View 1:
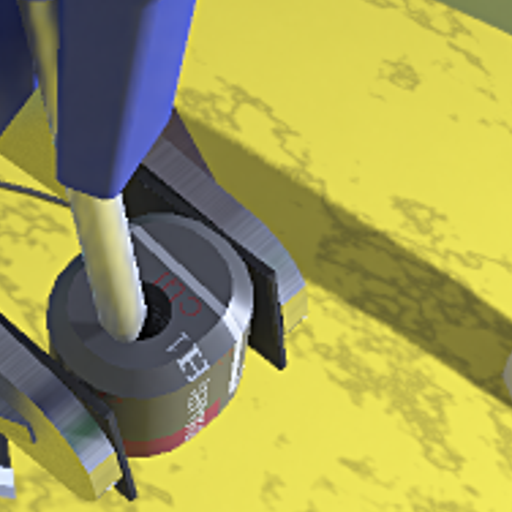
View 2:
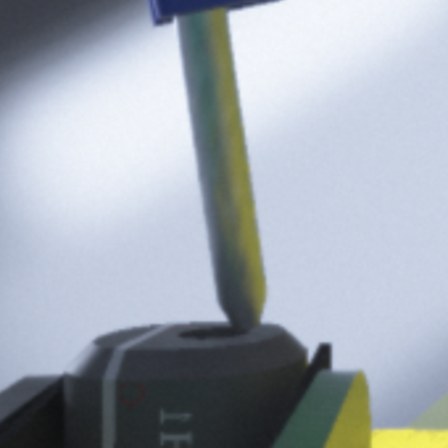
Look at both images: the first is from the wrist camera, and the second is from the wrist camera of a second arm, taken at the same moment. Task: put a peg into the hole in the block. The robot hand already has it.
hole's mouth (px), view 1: (138, 310)
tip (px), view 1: (126, 332)
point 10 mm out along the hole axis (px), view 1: (139, 255)
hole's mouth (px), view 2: (214, 332)
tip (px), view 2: (246, 324)
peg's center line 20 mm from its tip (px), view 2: (211, 83)
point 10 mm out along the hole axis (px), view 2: (215, 206)
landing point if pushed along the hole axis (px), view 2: (246, 330)
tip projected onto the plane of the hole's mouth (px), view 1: (126, 334)
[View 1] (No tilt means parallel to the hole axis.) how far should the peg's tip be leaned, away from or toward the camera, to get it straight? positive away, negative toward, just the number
+14.8°
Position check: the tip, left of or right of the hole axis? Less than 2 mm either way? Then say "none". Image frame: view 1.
none
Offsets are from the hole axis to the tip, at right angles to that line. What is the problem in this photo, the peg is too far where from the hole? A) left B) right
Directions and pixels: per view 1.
A
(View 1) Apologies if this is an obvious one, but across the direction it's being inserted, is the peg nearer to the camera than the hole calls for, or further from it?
nearer
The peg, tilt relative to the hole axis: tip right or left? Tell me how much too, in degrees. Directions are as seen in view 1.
right, 8.7 degrees
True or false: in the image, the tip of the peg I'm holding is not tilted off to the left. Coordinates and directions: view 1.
True
